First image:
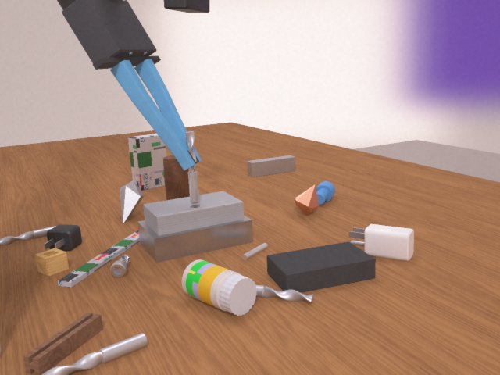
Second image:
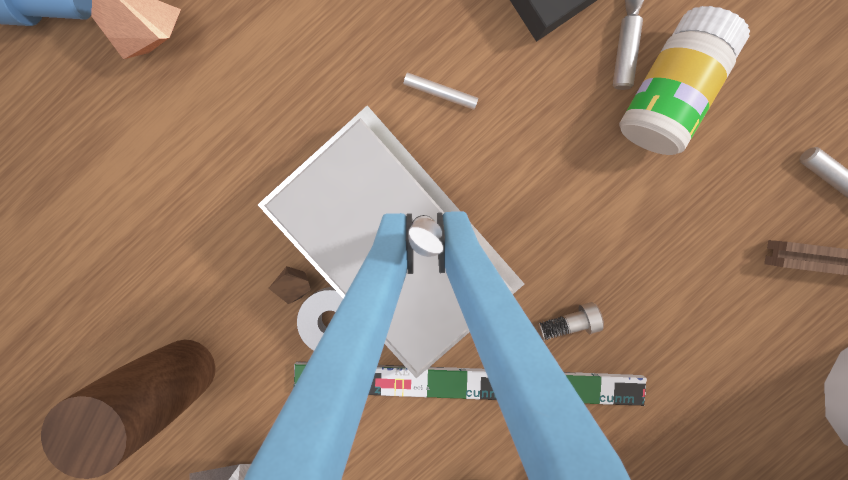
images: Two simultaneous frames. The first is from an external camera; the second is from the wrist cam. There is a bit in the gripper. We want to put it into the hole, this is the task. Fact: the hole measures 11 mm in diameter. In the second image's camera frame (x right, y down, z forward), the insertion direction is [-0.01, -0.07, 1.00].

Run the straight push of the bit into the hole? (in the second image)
Yes. It's lined up and straight, so guide it straight in.
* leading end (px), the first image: [195, 202]
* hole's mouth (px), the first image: [195, 206]
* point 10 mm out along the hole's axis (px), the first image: [194, 197]
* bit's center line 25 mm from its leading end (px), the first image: [193, 180]
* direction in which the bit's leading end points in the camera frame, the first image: [0.05, 0.97, 0.25]
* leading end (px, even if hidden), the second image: [423, 227]
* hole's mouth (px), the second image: [423, 228]
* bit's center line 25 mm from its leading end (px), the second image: [424, 230]
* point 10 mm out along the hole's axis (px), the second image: [423, 229]
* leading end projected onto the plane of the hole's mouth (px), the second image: [423, 227]
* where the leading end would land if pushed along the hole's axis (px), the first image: [195, 206]
